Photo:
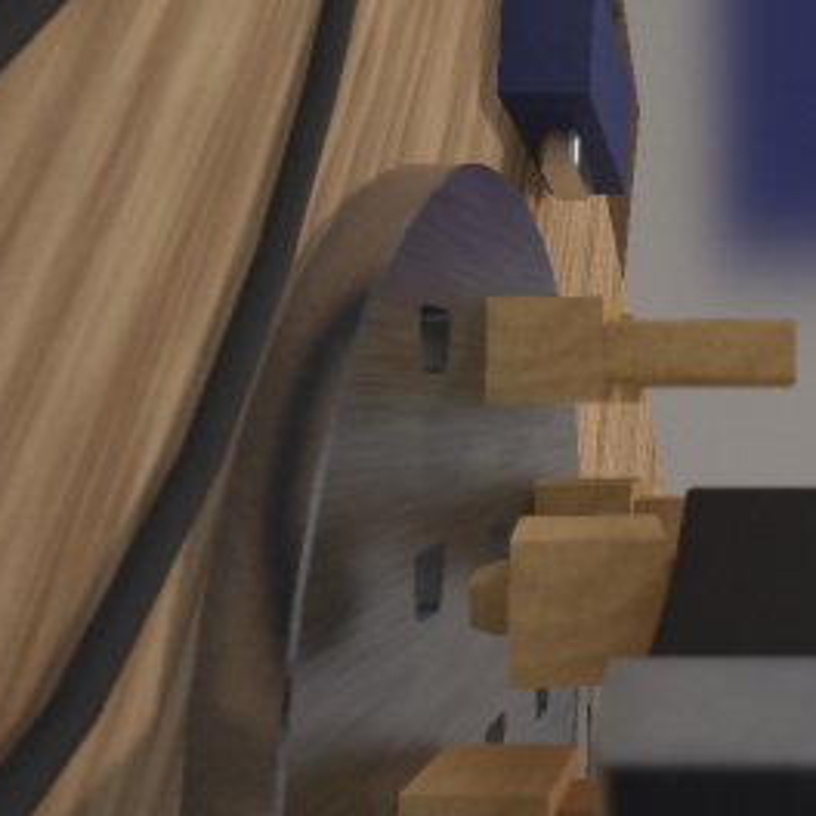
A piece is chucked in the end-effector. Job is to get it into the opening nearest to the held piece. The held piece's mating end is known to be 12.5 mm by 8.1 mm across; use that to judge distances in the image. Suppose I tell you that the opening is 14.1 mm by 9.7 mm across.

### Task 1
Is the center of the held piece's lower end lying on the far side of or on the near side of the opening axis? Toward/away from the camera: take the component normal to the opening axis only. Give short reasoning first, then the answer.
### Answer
Tip at (472,598), opening at (429,582)
Gap along the axis ≈ 8.7 mm
Pushed straight in, it lands at (407,598)
Its miss has a component of 20.8 px to the near side
Scale that way ≈ 2.31 px/mm
Offset = 20.8 / 2.31 = 9.0 mm
Answer: Near side
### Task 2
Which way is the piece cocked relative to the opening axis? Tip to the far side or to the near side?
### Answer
Near side
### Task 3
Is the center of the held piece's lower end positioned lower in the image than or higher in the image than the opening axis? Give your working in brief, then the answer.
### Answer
Tip at (472,598), opening at (429,582)
Gap along the axis ≈ 8.7 mm
Pushed straight in, it lands at (407,598)
Its miss has a component of 15.3 px toward the bottom of the picture
Scale that way ≈ 7.5 px/mm
Offset = 15.3 / 7.5 = 2.0 mm
Answer: Lower
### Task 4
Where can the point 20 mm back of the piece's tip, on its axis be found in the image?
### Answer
(623,593)
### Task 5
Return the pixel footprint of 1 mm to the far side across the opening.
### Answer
2.2
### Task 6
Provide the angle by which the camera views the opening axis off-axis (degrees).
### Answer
73°
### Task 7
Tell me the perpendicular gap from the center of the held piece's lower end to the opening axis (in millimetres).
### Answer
9.2 mm
